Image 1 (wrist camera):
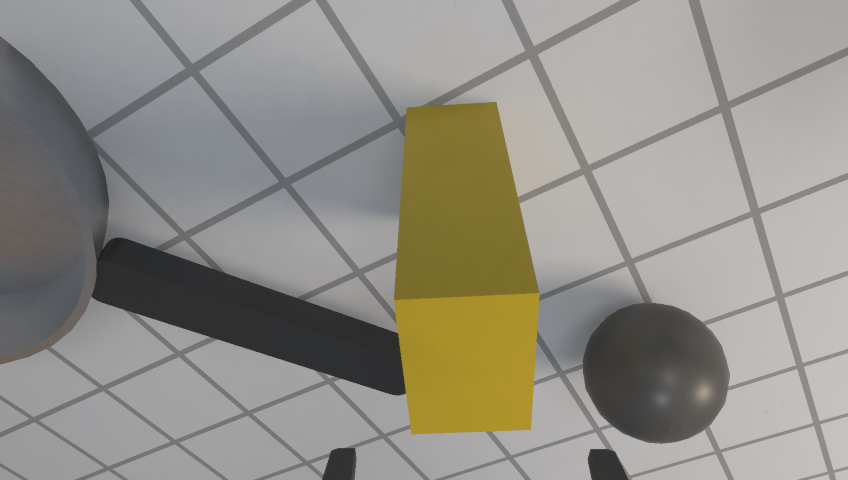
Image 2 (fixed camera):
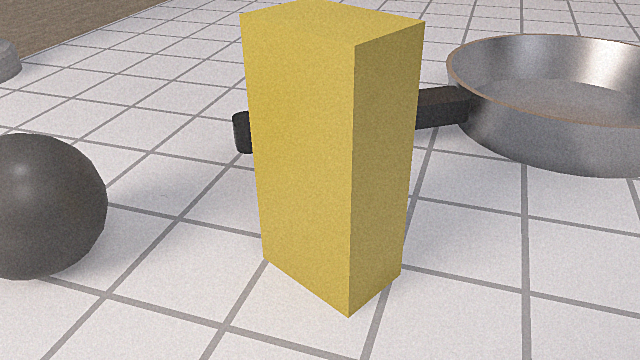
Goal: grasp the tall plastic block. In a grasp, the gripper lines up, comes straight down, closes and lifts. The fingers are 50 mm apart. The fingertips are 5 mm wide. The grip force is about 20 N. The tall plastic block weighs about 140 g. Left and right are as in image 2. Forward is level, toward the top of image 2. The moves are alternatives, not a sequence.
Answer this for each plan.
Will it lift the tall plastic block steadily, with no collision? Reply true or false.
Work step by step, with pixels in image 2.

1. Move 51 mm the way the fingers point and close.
Open fingertips: [265, 130] and [375, 87]
Their height above the table: 70 mm
Way in: clear.
The fingers overlap it by 30 mm from their tips.
Width at the pads: 31 mm
Once gripped, the pads press on it head-on.
Weight: about 140 g
Center of mass: [329, 160], 3 mm horizontally from the middle of where it's gripped
The pads can hold that.
Answer: true

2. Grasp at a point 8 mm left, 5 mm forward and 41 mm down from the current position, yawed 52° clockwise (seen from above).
Open fingertips: [228, 71] and [373, 79]
Their height above the table: 79 mm
Way in: a finger hits the tall plastic block at [388, 15].
Answer: false

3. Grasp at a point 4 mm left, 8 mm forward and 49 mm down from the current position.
Open fingertips: [256, 112] and [364, 74]
Their height above the table: 72 mm
Way in: clear.
The fingers overlap it by 28 mm from their tips.
Width at the pads: 32 mm
Once gripped, the pads press on it head-on.
Weight: about 140 g
Center of mass: [329, 160], 11 mm horizontally from the middle of where it's gripped
The pads can hold that.
Answer: true

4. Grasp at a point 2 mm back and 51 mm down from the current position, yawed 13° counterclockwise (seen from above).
Open fingertips: [276, 138] and [363, 86]
Their height above the table: 70 mm
Way in: clear.
The fingers overlap it by 30 mm from their tips.
Width at the pads: 32 mm
Once gripped, the pads press on it about 10° from head-on.
Weight: about 140 g
Center of mass: [329, 160], 2 mm horizontally from the middle of where it's gripped
The pads can hold that.
Answer: true

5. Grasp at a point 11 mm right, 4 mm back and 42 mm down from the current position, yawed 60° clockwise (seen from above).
Open fingertips: [287, 76] and [438, 92]
Their height above the table: 79 mm
Way in: a finger hits the tall plastic block at [271, 13].
Answer: false
